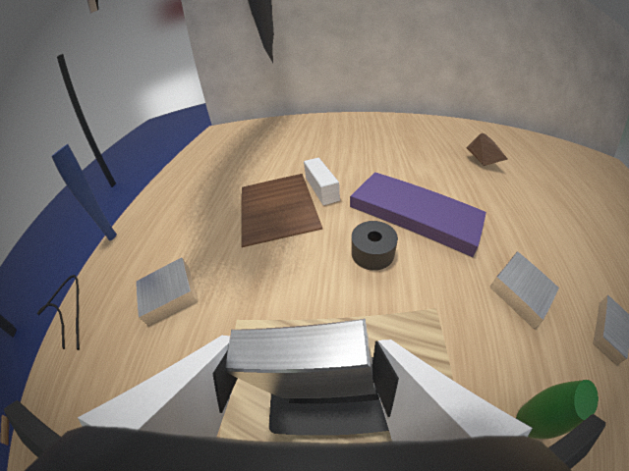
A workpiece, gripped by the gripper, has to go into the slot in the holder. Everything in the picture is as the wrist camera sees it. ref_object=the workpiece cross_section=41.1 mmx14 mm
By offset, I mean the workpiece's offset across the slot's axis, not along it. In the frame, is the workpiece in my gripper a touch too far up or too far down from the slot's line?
up

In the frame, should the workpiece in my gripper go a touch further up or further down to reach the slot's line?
down

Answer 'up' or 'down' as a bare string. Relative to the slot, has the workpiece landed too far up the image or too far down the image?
up

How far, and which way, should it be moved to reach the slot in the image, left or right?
4.1 mm right

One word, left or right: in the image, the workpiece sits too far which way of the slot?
left

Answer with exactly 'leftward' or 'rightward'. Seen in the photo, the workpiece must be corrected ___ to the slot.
rightward

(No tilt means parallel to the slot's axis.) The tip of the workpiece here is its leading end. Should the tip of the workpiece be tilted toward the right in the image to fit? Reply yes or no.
no
